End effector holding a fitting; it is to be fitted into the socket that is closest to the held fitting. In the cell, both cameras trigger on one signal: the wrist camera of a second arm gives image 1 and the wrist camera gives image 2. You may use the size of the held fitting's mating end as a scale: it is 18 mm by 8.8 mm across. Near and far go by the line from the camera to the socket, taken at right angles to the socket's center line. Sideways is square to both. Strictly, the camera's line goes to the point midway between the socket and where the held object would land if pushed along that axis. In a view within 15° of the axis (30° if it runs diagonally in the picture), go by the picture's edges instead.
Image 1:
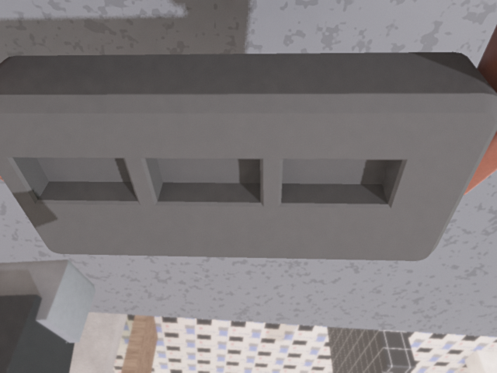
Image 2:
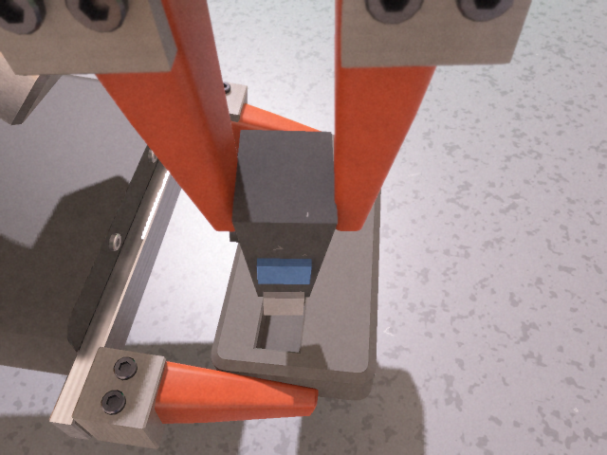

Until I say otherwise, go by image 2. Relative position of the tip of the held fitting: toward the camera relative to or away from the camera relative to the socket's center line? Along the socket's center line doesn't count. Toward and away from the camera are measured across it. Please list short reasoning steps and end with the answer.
Image 2: tip at (283, 281), socket at (282, 313)
Image 1: tip at (31, 275), socket at (76, 182)
Let g be the gap along the axis, d the offset away from image 2's camera, and s the offset to the right in image 2
s ≈ 1.6 mm
In image 2 it looks 7.1 mm out along the axis: 0.45 g + 0.89 d - 0.01 s = 7.1
In image 1 it looks 16.0 mm out along the axis: 0.77 g - 0.51 d + 0.38 s = 16.0
Solving: g = 18.9 mm, d = -1.6 mm
So: Toward
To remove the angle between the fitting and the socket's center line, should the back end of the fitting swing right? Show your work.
Tip at (283, 281)
30 mm back along its center line: (285, 203)
If it were straight, that would be at (271, 201)
The difference has a component of 13.7 px right
At about 5.36 px/mm, that's 13.7 / 5.36 = 2.6 mm
Its back end leans asin(2.6 / 30) = 5° that way, so its tip points left
So: No
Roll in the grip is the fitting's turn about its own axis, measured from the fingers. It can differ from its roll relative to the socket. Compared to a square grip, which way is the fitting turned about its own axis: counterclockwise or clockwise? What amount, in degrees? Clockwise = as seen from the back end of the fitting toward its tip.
Counterclockwise, 2 degrees
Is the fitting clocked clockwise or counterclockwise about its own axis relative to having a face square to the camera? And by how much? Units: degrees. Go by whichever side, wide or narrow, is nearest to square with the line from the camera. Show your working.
Across its tip, its midline runs from (266, 281) to (301, 282)
Square to the camera, that would run from (266, 281) to (301, 282)
So it's rolled about 0°
So: 0 degrees
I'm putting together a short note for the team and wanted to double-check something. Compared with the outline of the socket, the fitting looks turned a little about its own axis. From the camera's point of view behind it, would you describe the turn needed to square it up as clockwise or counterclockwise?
Clockwise
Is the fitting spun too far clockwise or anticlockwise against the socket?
anticlockwise
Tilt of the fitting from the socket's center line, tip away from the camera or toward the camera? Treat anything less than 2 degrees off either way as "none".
none
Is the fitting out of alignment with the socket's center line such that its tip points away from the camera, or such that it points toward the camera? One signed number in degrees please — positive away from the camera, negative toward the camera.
1
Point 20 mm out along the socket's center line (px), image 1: (29, 273)
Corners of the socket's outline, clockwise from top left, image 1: (11, 159), (122, 160), (137, 203), (36, 202)
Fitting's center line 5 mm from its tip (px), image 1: (18, 305)
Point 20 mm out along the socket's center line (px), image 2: (275, 275)
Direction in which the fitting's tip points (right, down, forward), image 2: [-0.04, 0.59, 0.80]
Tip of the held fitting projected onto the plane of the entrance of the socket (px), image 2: (289, 317)
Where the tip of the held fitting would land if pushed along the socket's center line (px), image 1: (75, 189)
